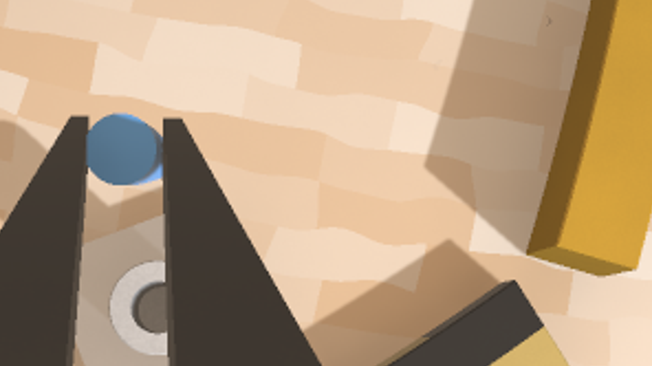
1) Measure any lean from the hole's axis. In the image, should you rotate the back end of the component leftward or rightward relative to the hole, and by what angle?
Rightward, 6.0°

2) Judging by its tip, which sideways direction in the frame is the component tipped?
Right

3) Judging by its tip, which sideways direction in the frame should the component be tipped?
Left

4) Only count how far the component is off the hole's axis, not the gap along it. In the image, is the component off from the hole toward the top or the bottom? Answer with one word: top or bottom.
top

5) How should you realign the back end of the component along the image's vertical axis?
Tilt it up

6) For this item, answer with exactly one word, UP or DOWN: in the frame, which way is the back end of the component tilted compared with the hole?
DOWN

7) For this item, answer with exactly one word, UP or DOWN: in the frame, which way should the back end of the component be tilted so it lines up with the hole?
UP
